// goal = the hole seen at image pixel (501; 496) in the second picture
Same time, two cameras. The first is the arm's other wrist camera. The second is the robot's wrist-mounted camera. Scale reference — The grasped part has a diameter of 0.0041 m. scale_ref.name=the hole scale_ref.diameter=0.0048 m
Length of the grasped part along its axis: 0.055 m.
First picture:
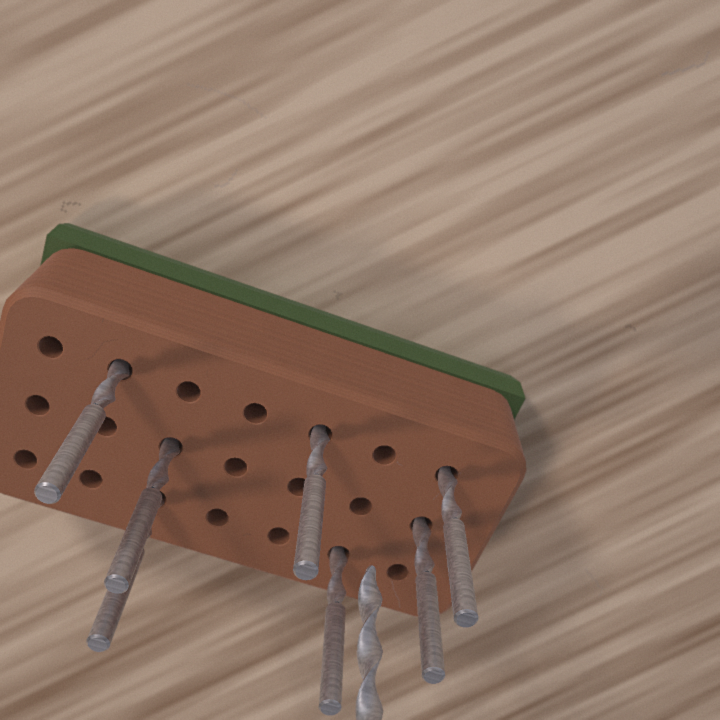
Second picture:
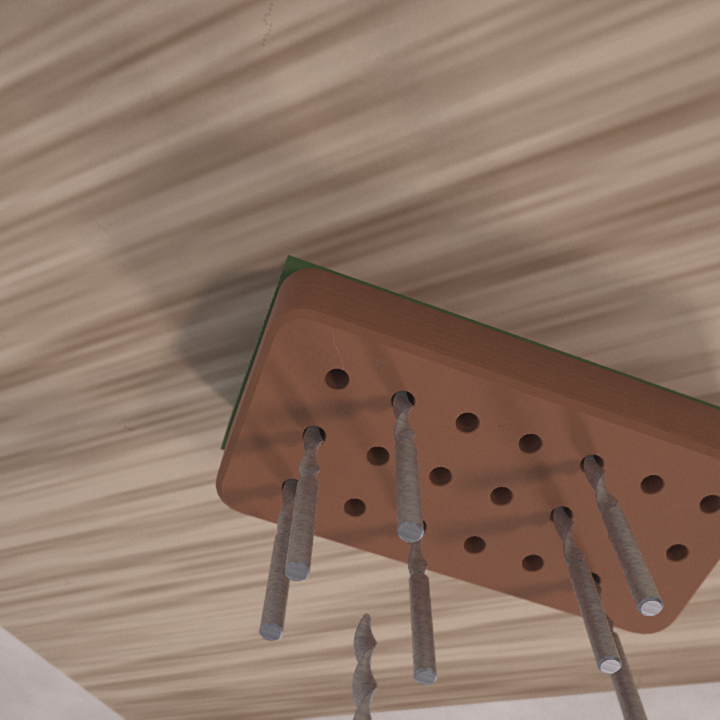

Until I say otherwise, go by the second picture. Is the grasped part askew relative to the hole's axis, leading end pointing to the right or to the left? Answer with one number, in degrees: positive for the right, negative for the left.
-0.9

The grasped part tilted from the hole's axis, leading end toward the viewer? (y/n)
No
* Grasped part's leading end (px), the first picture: (370, 573)
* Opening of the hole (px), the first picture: (235, 467)
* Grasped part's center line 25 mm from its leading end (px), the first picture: (369, 704)
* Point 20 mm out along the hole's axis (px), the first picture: (220, 527)
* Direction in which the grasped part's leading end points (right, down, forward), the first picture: [0.02, -0.56, 0.83]
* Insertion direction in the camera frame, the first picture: [0.02, -0.45, 0.89]
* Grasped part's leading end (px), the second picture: (365, 622)
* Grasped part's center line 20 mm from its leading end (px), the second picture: (364, 704)
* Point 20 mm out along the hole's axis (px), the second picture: (515, 558)
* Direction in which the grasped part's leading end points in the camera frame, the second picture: [0.02, -0.34, 0.94]
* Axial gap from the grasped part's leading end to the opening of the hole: 34.9 mm
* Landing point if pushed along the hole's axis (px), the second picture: (367, 503)
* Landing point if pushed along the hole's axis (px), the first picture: (371, 459)

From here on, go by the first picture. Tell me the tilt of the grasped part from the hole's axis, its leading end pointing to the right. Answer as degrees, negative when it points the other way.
-1.0

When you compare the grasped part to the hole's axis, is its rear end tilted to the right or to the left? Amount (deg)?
Right, 1.0 degrees
